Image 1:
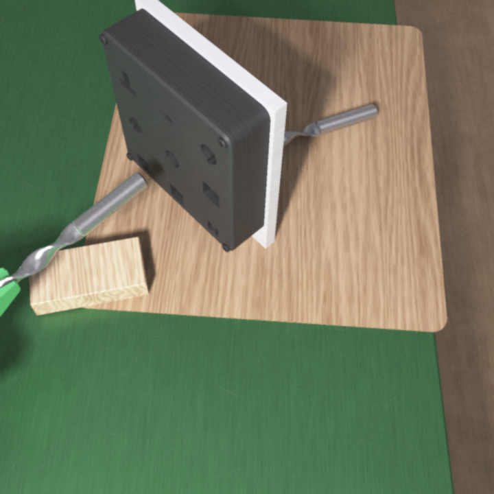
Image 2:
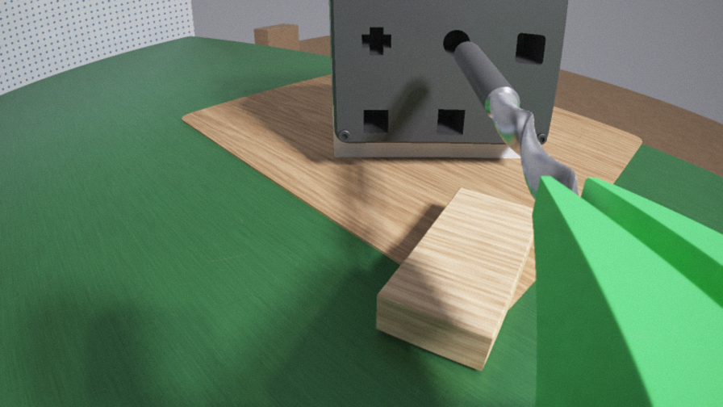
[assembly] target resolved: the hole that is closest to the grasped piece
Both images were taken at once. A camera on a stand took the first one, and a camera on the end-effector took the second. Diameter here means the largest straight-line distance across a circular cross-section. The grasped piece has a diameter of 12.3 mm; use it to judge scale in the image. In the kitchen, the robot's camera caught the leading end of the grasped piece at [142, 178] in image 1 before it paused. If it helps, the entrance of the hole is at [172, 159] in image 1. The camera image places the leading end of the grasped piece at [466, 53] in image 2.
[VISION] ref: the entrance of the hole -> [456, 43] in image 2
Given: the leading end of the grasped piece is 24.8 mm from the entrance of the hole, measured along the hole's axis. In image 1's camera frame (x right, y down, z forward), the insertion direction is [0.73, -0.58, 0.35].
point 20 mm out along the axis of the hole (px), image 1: [149, 175]
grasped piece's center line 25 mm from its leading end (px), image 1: [113, 201]
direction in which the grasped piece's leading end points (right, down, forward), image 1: [0.73, -0.63, 0.26]
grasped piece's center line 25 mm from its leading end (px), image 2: [481, 73]
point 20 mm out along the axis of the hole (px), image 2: [466, 51]
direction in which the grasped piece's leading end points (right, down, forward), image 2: [0.00, -0.62, 0.79]
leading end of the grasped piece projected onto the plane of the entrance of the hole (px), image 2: [455, 44]
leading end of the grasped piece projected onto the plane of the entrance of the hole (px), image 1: [171, 158]
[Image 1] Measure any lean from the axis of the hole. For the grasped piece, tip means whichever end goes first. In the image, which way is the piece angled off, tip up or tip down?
Tip up
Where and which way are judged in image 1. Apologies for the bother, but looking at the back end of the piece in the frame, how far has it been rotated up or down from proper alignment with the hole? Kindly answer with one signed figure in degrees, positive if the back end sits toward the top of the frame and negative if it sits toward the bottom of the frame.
-3.0°
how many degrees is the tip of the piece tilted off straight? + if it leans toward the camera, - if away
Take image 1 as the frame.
+5.1°
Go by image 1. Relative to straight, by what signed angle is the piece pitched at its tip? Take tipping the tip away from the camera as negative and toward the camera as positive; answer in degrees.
+5.1°
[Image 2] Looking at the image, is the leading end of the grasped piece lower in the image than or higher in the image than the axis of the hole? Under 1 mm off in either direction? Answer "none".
none
